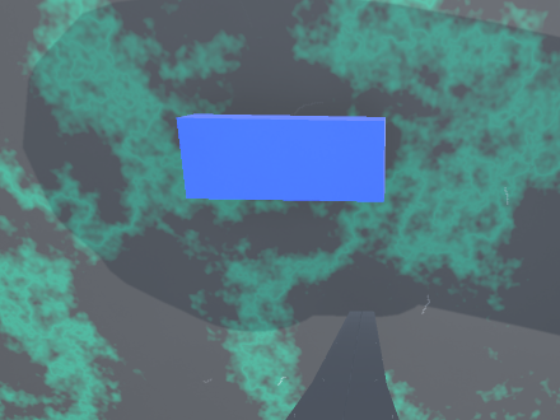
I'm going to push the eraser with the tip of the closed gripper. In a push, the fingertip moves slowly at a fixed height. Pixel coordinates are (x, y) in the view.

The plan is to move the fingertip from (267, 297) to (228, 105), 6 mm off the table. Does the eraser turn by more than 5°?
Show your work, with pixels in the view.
In the view, it goes mostly up.
The center of mass is at (287, 157).
The push's line passes left of the center of mass.
Pushing up, left of the center of mass, turns it clockwise.
Answer: Yes
